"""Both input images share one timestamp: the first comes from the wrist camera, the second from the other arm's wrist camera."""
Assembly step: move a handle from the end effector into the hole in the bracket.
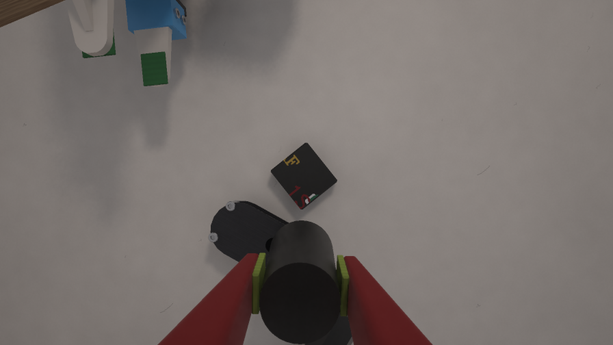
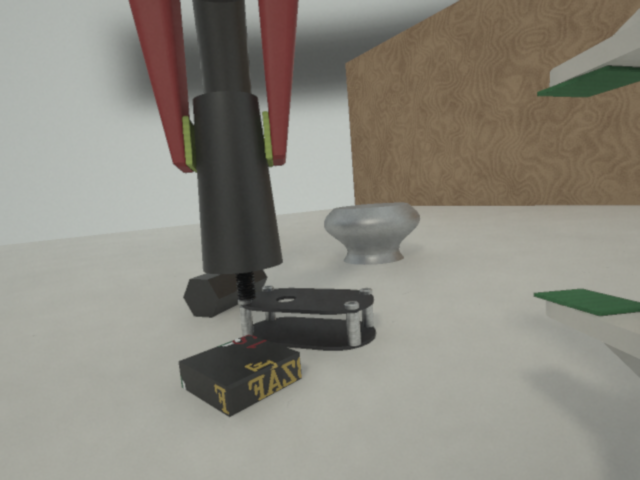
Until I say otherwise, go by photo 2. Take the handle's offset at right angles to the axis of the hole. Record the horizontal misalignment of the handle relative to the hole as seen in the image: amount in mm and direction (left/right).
16 mm left
